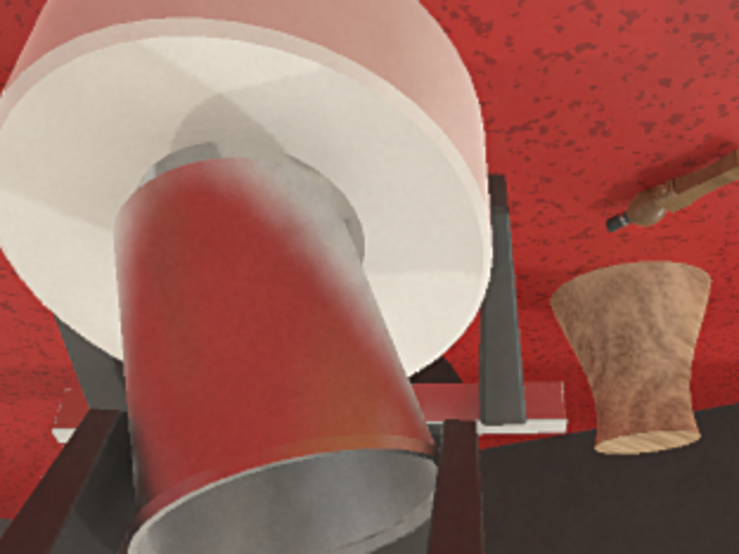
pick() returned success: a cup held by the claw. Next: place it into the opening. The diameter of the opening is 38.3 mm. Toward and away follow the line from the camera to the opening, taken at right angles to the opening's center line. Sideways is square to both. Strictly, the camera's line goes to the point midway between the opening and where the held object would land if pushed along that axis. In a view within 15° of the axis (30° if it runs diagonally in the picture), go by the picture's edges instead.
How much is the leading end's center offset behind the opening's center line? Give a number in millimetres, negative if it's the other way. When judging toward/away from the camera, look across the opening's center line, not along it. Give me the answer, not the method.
-6.1
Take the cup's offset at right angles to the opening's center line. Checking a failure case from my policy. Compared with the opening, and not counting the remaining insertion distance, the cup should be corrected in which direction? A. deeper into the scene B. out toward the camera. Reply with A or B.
A
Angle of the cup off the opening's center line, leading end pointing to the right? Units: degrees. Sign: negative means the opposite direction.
-18
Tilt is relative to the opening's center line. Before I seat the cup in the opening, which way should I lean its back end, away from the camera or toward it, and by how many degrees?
Toward the camera, by 6 degrees.
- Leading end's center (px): (233, 237)
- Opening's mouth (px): (253, 238)
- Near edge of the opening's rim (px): (269, 148)
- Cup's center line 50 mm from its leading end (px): (302, 516)
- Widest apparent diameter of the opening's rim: 237 px
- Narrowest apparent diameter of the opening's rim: 166 px
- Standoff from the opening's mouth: 7.9 mm
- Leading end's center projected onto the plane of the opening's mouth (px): (239, 206)
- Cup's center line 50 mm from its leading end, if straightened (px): (185, 498)
